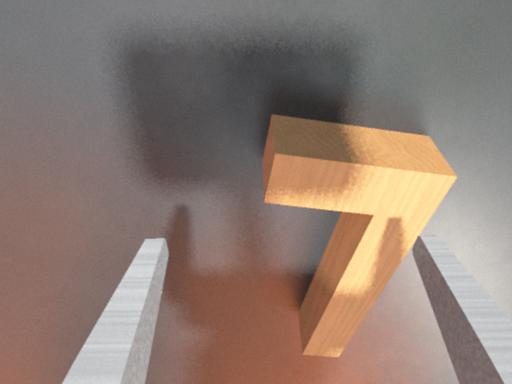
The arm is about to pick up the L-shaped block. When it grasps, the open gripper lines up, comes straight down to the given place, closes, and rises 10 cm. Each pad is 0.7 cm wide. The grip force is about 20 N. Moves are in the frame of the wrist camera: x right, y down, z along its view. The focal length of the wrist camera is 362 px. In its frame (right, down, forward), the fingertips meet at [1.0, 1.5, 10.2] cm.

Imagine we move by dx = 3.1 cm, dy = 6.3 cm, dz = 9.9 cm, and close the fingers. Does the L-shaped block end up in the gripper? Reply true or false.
true

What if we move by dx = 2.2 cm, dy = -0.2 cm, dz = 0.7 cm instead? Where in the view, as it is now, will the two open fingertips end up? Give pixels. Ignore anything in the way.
[245, 236] and [477, 234]

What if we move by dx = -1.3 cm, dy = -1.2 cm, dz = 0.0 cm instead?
[118, 203] and [367, 200]

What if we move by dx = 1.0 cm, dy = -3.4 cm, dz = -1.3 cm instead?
[192, 113] and [478, 111]

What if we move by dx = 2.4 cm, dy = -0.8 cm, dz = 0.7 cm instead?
[252, 214] and [484, 212]
